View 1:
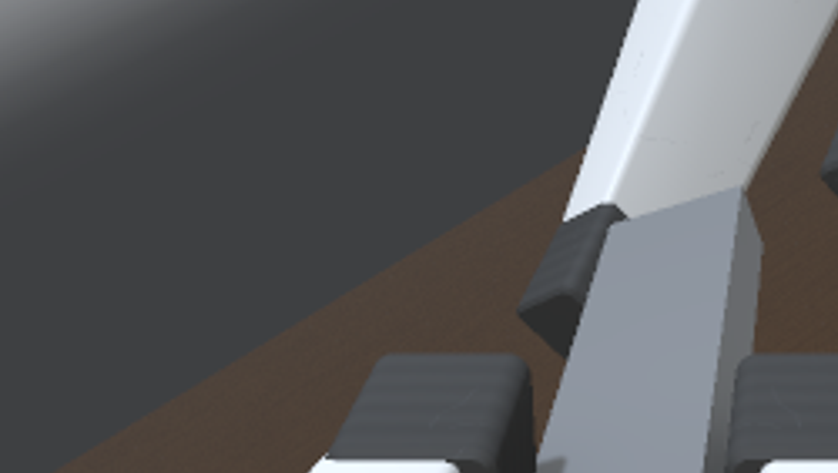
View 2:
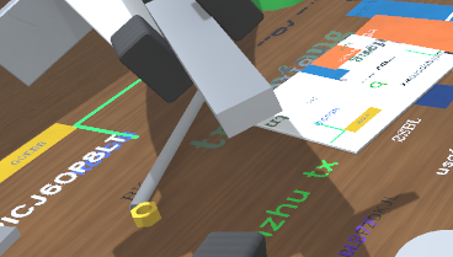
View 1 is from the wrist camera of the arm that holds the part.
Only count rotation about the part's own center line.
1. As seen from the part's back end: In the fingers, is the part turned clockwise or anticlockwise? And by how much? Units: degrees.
Anticlockwise, 18°

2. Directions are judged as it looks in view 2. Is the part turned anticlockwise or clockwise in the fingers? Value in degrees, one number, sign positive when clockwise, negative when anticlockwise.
18

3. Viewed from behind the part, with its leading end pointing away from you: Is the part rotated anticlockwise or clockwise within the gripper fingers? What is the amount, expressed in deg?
Anticlockwise, 18°

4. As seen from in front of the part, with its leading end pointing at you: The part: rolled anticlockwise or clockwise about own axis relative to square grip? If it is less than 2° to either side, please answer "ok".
Clockwise

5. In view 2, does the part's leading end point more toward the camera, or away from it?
Toward

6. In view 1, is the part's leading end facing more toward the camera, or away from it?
Away
